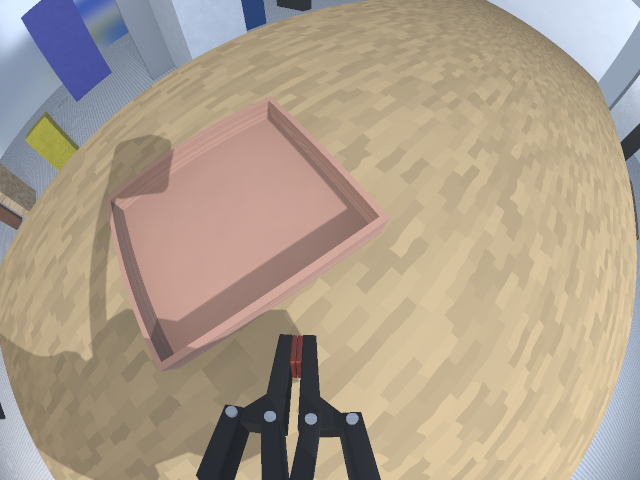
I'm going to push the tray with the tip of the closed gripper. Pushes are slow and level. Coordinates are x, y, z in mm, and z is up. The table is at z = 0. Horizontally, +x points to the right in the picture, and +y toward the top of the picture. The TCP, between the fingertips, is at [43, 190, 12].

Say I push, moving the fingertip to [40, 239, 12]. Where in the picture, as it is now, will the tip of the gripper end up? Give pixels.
[294, 251]

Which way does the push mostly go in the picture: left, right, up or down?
up

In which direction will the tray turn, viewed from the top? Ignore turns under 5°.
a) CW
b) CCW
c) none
b
